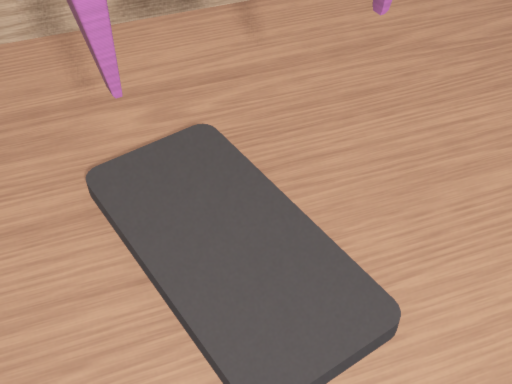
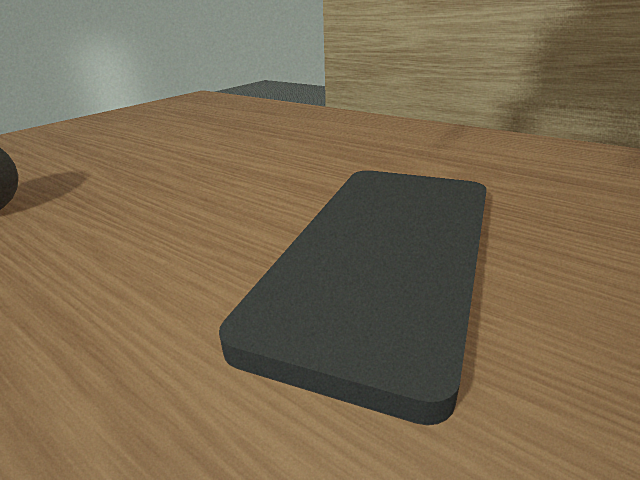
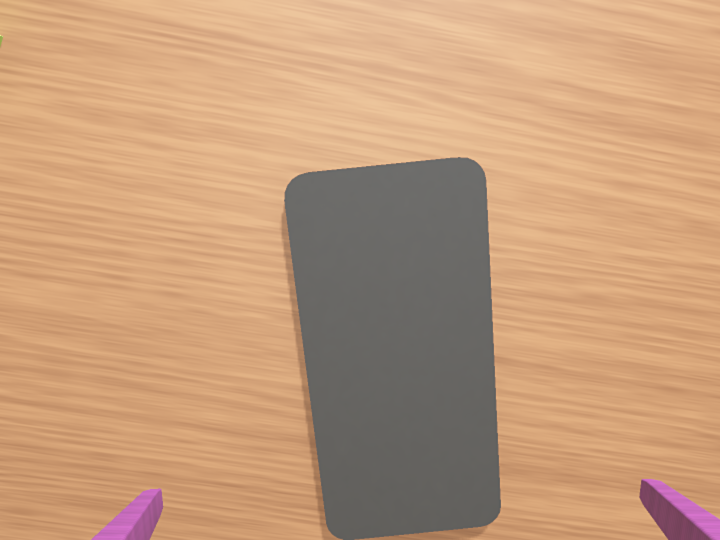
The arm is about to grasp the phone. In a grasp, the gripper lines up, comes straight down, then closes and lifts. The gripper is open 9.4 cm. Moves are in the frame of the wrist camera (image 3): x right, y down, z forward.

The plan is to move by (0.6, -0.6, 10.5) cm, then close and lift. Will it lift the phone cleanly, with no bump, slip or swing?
Yes

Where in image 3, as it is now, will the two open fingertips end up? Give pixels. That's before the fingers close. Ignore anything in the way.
(278, 365) and (511, 362)

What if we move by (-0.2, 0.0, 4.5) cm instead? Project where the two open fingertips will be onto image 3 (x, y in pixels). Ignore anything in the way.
(218, 426) and (547, 420)

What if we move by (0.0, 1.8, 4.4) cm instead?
(223, 491) and (554, 484)
